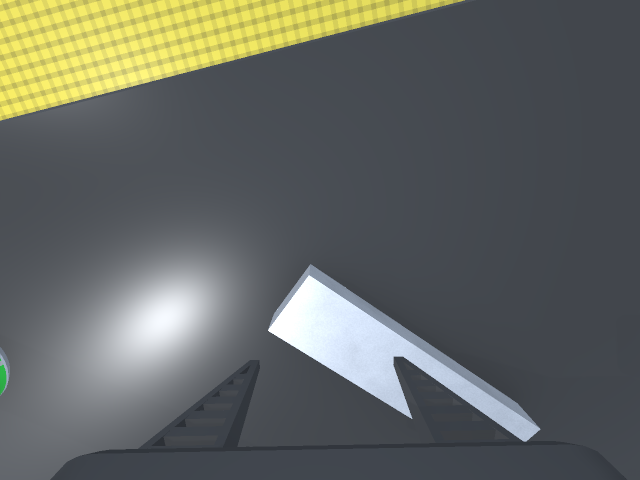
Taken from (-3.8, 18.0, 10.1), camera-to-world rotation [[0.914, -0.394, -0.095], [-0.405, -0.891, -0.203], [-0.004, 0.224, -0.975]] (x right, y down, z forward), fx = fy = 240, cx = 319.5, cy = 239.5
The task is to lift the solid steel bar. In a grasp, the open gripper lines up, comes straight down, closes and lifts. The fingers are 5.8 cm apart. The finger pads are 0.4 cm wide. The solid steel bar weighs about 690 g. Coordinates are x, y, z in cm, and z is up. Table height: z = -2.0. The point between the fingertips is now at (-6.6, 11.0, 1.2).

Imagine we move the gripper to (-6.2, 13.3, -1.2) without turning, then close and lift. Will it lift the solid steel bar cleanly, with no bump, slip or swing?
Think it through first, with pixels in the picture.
Open fingertips: (257, 292) and (370, 289)
Their height above the table: 0.8 cm
Way in: clear.
The fingers overlap it by 0.8 cm from their tips.
They meet a corner or a slope.
That's too steep for friction to hold.
Answer: No.

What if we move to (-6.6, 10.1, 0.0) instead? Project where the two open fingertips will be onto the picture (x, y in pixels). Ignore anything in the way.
(274, 361) and (393, 358)

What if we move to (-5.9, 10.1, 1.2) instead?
(283, 375) and (416, 372)

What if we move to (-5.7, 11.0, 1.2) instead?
(277, 357) and (412, 353)
